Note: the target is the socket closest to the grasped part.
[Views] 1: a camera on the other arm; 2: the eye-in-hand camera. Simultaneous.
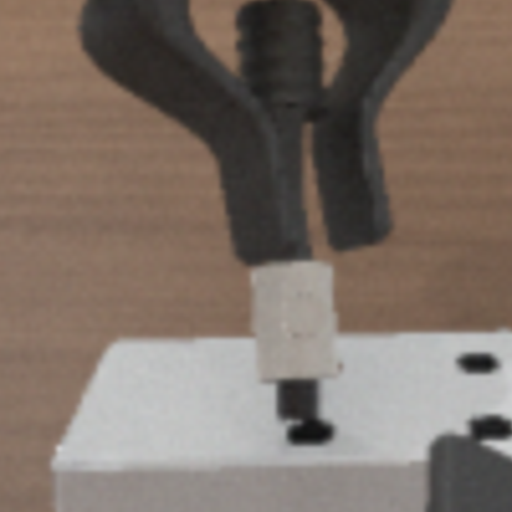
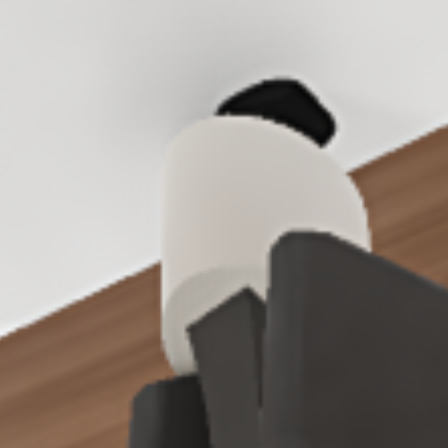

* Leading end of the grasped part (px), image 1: x=299, y=419
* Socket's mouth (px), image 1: x=310, y=432
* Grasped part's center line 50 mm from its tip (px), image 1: x=283, y=106
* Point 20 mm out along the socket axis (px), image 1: x=305, y=311
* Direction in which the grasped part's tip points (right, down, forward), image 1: [0.05, 1.00, -0.02]
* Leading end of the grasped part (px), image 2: x=263, y=154
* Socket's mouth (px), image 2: x=276, y=123
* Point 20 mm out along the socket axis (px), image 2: x=342, y=340
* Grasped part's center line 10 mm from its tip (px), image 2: x=267, y=233
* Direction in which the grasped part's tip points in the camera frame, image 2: [-0.04, -0.56, 0.82]
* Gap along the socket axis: 2.2 mm
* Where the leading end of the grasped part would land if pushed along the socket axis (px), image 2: x=256, y=132
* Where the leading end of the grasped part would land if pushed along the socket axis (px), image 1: x=300, y=432

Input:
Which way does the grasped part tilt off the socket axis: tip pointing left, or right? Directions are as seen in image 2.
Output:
Right

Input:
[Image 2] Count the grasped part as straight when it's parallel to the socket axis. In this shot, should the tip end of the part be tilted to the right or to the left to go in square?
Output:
It should be tilted to the left.

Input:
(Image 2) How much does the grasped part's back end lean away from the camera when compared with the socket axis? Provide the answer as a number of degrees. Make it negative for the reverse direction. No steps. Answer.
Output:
-20

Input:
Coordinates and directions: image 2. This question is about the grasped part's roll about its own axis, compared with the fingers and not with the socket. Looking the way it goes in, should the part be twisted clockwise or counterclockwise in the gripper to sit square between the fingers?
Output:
It should be twisted counterclockwise in the gripper.

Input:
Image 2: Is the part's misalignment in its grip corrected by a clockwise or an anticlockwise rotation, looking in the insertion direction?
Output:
Anticlockwise

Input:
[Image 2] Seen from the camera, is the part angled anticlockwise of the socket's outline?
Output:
Yes

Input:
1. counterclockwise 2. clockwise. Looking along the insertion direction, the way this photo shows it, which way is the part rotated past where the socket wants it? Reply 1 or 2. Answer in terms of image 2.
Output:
1

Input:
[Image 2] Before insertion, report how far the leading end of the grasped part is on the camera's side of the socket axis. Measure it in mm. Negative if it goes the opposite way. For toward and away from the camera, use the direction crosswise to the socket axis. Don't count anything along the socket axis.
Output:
-0.4

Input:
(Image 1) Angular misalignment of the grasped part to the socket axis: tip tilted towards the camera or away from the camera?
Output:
Towards
